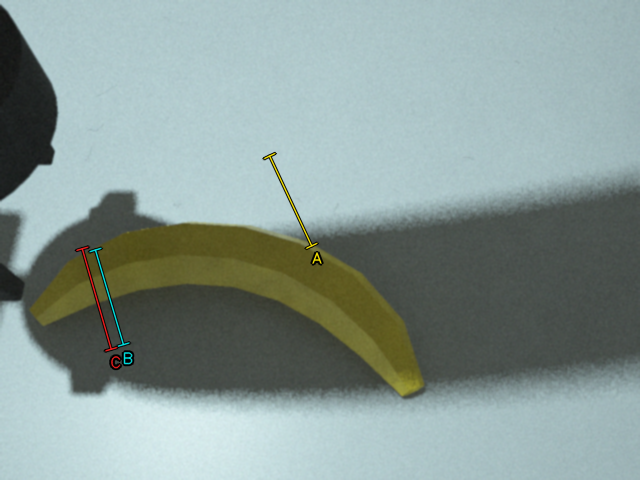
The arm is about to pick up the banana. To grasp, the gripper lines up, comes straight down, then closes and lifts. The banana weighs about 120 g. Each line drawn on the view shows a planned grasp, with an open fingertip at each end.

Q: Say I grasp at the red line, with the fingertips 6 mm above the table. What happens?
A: It's held firmly, and lifts cleanly.
